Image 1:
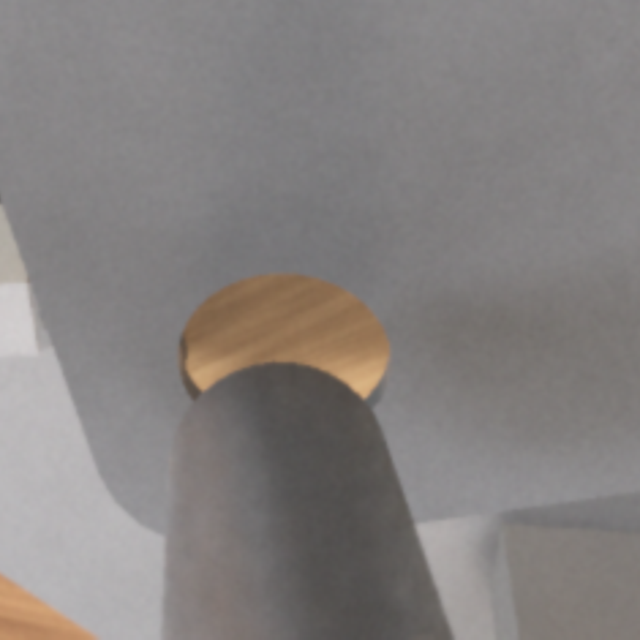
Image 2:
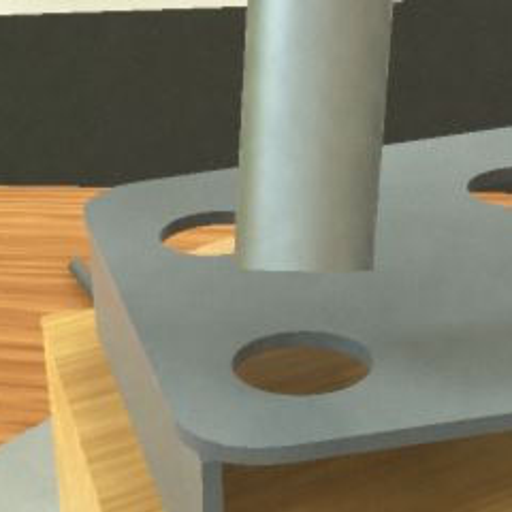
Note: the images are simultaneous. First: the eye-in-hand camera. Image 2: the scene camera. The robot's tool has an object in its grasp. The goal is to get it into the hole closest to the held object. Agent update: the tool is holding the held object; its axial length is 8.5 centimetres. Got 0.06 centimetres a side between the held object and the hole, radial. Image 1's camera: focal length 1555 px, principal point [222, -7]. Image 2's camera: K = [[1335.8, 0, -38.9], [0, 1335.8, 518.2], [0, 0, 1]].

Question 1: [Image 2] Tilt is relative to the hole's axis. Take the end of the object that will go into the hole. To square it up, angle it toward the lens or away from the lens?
Away from the lens
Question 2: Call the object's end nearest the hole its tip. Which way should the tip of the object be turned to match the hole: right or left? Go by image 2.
Right
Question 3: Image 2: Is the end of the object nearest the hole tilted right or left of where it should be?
left
